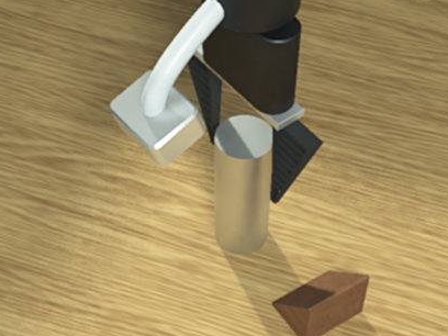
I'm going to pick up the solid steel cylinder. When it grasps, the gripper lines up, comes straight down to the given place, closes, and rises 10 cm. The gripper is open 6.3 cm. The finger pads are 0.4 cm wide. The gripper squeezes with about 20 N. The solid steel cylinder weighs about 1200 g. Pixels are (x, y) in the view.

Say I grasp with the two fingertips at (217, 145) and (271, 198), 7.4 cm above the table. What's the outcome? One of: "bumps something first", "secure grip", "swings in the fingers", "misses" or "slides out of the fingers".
secure grip
